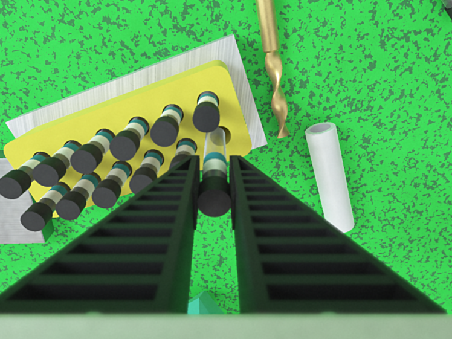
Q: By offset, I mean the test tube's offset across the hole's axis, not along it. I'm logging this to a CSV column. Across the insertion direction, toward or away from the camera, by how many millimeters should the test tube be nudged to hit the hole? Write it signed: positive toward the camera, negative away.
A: -5.7
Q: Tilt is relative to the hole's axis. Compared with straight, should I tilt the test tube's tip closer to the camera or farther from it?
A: Farther from the camera.
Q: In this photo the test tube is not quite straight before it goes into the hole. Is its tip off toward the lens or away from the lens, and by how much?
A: Toward the lens, 5°
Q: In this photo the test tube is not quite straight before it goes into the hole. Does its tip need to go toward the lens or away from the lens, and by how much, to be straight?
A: Away from the lens, 5°
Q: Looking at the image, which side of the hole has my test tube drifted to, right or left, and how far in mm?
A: Left, 3.0 mm
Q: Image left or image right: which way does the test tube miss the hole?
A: Image left
